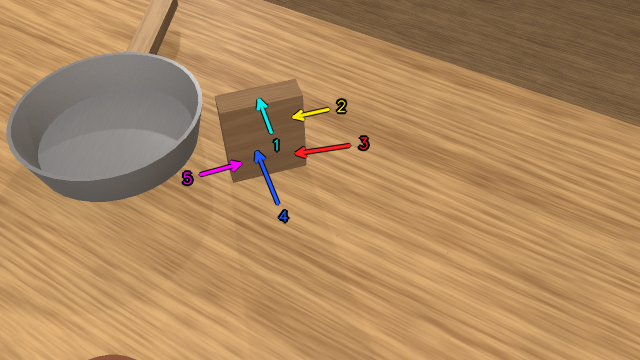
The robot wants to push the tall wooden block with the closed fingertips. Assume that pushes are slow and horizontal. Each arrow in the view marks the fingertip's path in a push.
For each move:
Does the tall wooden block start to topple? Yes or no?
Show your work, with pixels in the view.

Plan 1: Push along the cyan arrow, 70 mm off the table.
Center of mass: [263, 132]
Path: [271, 132] to [259, 100]
The push is 70 mm up, and the edge of the base is 10 mm past the center of mass.
Tipping takes table friction over about 0.1, and most tables have more.
Answer: Yes
